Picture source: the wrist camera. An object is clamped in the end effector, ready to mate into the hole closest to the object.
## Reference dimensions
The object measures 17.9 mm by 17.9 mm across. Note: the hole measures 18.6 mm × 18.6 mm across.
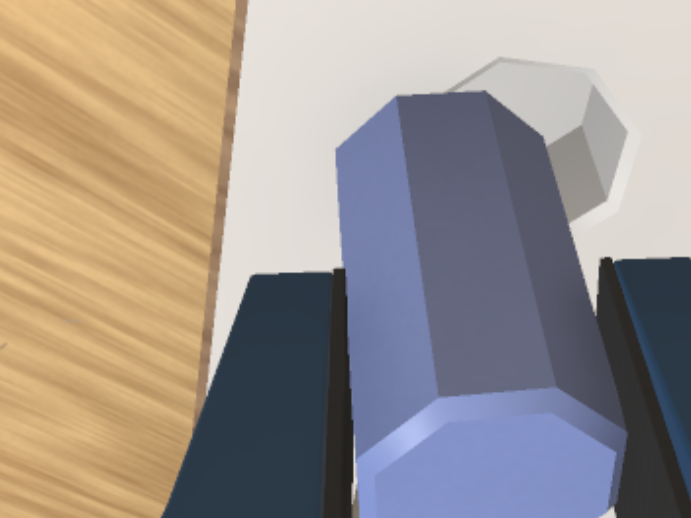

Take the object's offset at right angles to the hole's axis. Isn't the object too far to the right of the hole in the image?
No
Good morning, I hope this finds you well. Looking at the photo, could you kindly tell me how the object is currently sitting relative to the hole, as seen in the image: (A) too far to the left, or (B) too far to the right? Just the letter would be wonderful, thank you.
A
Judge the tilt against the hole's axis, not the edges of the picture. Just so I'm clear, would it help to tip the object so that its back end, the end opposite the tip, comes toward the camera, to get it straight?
Yes
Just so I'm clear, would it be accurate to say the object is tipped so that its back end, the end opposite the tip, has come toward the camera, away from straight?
No
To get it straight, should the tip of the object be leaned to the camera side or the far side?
Lean it 6° to the far side.
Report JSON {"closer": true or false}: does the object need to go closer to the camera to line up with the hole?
{"closer": false}
